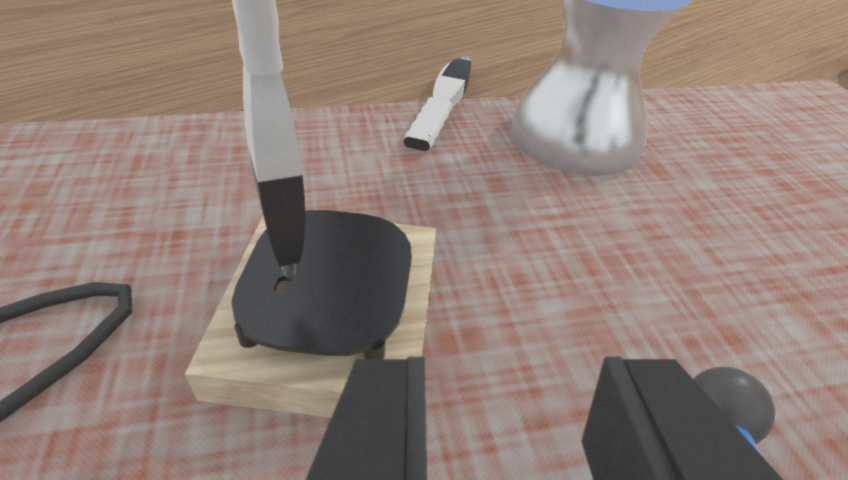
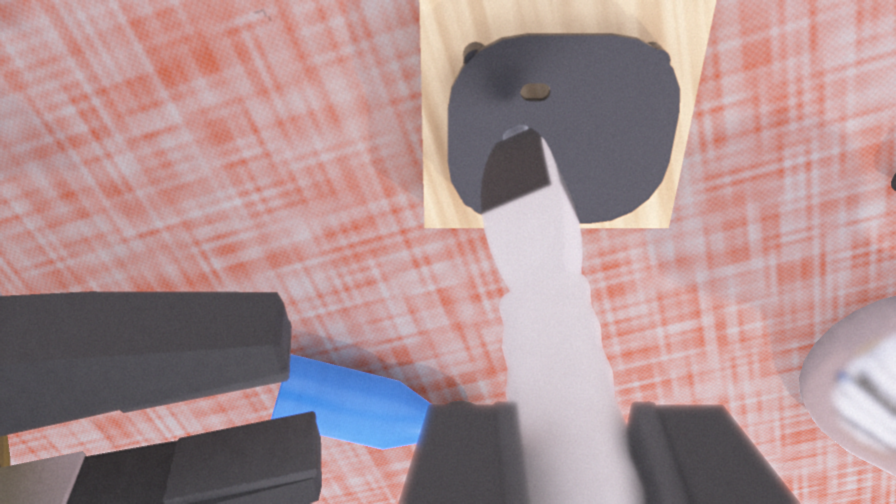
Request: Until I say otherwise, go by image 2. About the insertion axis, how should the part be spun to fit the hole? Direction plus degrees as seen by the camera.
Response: CW 27°
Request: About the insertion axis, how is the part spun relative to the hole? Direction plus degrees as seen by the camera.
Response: CCW 27°
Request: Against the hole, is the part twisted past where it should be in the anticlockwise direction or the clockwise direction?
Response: anticlockwise
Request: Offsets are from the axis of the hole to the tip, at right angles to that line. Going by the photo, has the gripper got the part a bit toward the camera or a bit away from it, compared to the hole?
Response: A bit away from the camera, 2.4 mm.
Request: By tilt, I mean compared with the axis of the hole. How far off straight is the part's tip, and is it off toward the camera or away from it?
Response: 2°, toward the camera
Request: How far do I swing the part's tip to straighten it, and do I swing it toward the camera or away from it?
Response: 2°, away from the camera
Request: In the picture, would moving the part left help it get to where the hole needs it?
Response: No
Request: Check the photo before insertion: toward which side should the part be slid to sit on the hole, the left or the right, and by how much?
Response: The right, 5.4 mm
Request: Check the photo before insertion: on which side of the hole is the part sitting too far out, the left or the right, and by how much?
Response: The left, 5.4 mm
